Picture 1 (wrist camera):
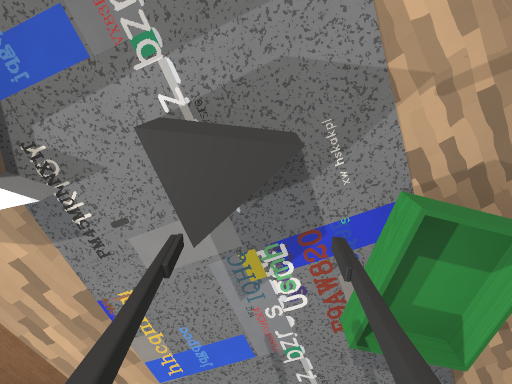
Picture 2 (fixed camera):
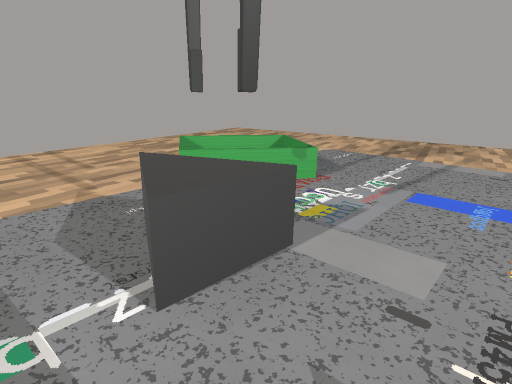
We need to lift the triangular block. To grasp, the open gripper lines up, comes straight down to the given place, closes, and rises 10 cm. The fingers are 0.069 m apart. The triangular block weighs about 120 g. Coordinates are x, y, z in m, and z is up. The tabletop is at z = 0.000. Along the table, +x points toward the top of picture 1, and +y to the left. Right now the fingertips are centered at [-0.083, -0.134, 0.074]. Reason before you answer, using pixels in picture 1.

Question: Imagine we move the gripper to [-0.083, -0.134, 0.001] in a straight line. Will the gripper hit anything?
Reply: Path of the gripper's tip: [257, 240] to [258, 186]
Height above the table: 0.074 m to 0.001 m
After 0.033 m, a finger hits the triangular block at [194, 214].
Answer: Yes
